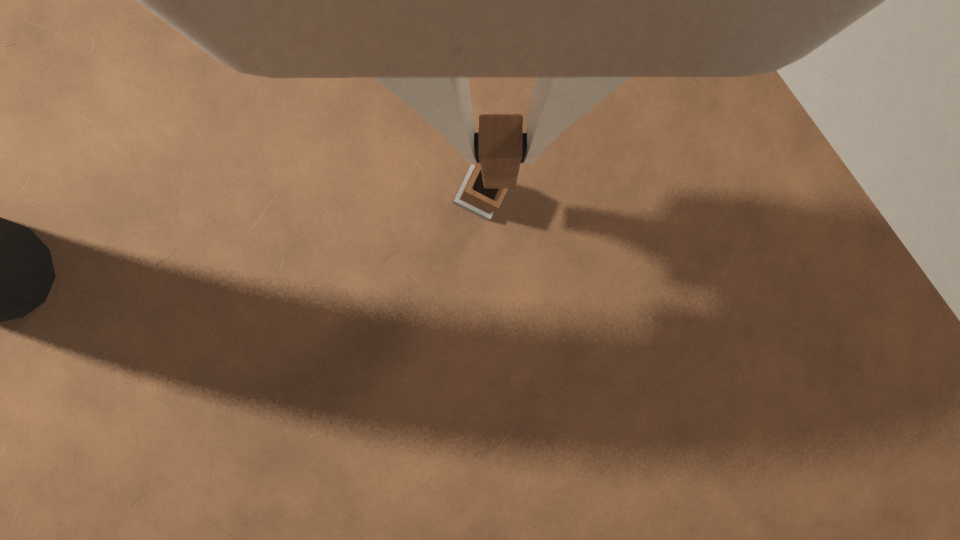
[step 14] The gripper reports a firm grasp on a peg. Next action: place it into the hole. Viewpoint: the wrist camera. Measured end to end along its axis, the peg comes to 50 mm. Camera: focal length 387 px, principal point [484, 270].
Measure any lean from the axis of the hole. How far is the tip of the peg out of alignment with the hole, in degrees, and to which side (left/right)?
10 degrees, right

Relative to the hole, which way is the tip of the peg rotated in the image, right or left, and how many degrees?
Right, 10 degrees

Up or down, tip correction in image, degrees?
Up 4°

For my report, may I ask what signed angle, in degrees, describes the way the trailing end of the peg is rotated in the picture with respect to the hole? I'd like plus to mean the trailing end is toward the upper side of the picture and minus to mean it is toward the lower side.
+4°

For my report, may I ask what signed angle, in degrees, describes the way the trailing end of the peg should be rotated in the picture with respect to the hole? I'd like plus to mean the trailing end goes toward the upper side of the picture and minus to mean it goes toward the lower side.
-4°

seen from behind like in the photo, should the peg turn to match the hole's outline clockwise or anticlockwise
clockwise

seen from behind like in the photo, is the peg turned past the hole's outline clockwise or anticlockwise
anticlockwise

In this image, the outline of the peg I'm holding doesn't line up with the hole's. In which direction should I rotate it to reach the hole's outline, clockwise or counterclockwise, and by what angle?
Clockwise, 25°.
